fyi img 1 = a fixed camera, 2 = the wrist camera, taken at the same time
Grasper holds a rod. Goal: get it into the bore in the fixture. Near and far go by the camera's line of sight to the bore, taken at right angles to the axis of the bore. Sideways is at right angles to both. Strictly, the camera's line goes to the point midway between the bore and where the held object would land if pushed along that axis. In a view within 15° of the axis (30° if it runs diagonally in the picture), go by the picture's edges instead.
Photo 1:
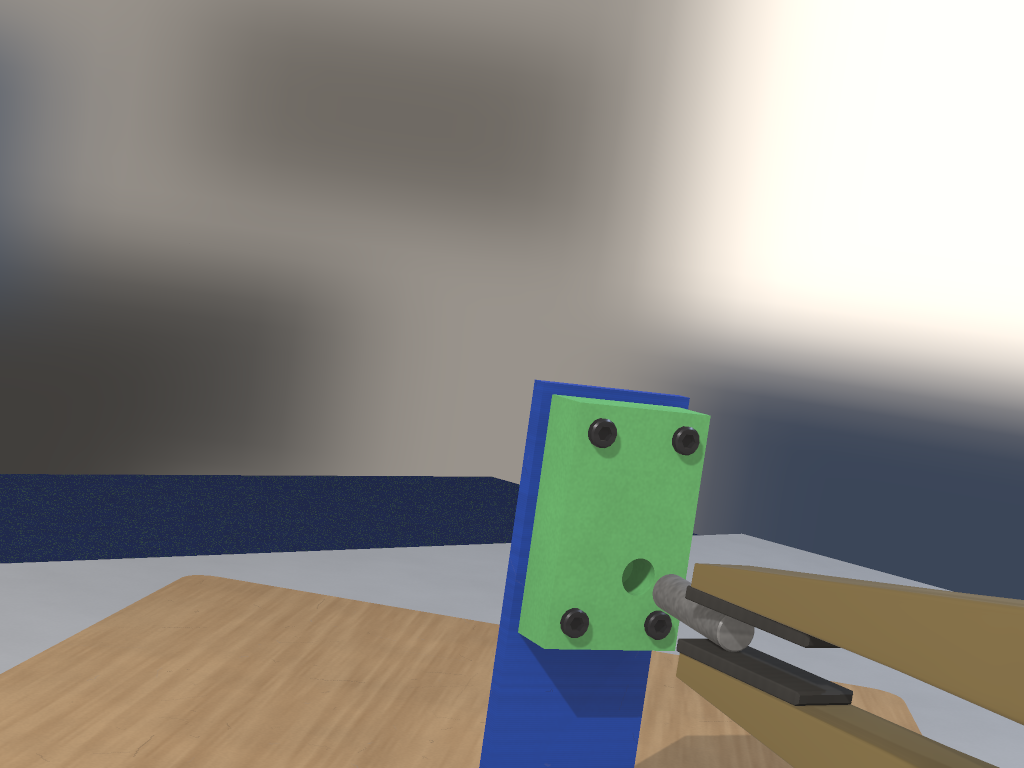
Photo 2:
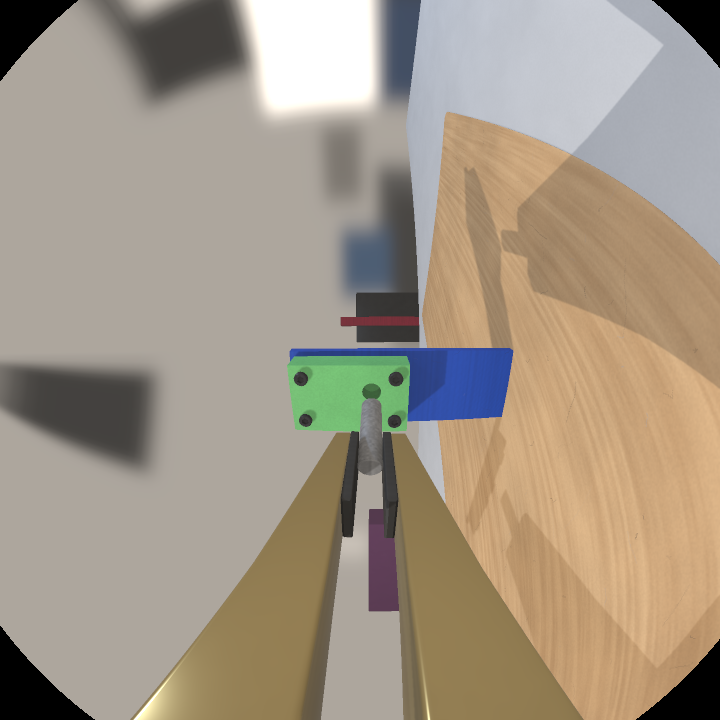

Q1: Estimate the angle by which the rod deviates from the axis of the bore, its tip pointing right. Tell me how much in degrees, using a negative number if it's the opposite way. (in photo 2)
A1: 0.3
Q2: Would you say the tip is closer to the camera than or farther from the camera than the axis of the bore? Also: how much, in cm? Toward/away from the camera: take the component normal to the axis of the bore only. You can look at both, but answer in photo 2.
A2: 0.00 cm
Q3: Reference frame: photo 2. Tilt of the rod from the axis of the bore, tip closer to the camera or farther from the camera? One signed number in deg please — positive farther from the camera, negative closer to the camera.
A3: -9.0
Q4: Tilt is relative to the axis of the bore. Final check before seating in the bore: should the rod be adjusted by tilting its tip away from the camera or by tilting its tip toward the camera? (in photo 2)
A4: It should be adjusted by tilting its tip 9.0° away from the camera.
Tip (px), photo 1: (669, 591)
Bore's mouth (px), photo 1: (638, 577)
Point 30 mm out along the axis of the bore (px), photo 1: (722, 617)
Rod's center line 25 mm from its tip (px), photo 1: (724, 625)
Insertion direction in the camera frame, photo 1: [-0.43, -0.12, 0.89]
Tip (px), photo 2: (371, 405)
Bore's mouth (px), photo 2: (371, 392)
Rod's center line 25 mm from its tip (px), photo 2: (370, 456)
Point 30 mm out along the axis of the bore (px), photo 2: (371, 433)
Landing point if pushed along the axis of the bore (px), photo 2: (371, 392)
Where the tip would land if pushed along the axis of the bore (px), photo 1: (638, 577)
